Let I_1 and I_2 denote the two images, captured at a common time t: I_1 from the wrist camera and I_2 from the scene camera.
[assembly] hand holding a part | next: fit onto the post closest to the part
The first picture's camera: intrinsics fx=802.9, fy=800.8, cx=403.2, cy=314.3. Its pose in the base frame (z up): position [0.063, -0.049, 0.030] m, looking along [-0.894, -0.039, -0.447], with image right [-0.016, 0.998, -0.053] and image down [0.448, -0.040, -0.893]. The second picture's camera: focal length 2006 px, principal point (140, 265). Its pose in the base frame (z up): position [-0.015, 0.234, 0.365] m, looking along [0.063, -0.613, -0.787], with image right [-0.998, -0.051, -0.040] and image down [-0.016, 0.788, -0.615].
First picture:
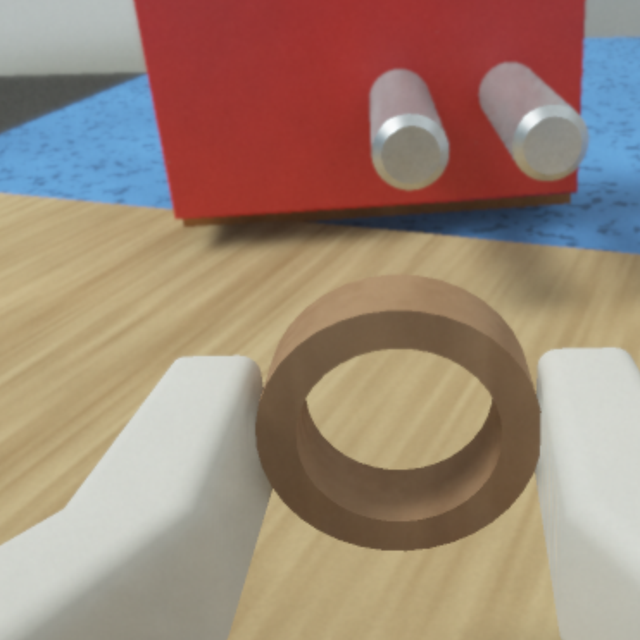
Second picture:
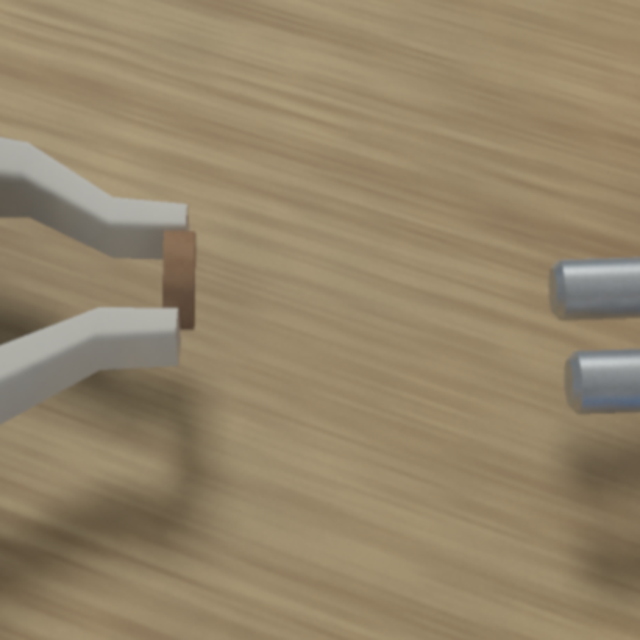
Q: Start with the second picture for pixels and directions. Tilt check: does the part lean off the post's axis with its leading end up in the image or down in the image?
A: Down
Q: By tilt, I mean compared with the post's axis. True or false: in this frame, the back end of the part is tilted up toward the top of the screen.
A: True
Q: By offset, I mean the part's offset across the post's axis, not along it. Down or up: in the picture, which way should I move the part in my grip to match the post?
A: down
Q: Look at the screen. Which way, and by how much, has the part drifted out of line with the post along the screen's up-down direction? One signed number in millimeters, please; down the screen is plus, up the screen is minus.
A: -5.1 mm
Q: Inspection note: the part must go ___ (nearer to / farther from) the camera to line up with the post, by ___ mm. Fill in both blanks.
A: Nearer to, 2.5 mm
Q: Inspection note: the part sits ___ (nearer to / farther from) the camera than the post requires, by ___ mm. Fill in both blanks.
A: Farther from, 2.5 mm
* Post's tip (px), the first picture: (410, 155)
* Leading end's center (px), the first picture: (399, 393)
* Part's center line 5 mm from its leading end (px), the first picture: (399, 423)
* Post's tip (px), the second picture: (552, 290)
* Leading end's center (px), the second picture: (195, 280)
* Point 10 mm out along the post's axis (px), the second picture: (509, 292)
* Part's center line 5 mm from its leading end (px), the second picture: (173, 280)
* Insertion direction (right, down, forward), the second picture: [1.00, -0.03, -0.02]
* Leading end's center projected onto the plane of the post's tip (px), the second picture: (549, 268)
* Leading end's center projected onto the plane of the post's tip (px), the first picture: (380, 151)
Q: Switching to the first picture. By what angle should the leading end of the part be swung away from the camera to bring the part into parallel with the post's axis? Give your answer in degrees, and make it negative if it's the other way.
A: -1
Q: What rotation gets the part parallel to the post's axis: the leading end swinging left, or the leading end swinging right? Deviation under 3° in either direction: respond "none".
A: none
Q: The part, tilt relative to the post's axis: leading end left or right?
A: Right
